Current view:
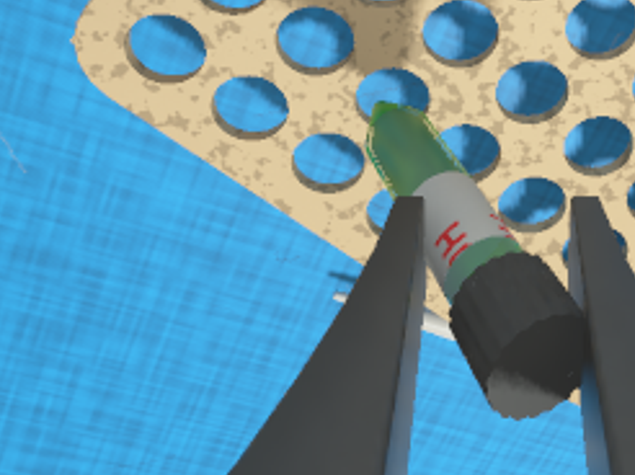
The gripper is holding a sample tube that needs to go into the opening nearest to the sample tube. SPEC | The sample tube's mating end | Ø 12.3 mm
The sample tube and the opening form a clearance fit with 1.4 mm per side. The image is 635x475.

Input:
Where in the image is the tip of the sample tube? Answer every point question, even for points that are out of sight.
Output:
[380, 107]
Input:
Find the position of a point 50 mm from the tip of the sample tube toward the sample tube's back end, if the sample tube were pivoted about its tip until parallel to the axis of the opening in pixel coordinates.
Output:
[360, 313]
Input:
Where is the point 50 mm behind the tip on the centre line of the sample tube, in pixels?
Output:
[489, 280]
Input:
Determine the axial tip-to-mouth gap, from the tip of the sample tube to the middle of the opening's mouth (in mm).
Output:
8 mm
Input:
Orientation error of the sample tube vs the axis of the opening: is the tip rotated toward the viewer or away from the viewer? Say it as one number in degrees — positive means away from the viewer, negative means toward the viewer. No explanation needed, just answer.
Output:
4.0
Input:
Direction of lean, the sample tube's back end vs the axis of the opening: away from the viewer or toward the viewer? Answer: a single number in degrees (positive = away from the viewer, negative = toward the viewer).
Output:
-4.0
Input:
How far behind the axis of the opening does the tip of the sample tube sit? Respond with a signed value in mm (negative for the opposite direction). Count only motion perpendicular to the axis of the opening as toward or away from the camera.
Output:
-3
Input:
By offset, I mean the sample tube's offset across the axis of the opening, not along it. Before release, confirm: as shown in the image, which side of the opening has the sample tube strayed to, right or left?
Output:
Left
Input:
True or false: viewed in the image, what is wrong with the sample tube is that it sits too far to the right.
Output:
False
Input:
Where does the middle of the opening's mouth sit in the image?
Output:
[392, 100]
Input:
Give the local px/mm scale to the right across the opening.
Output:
5.0
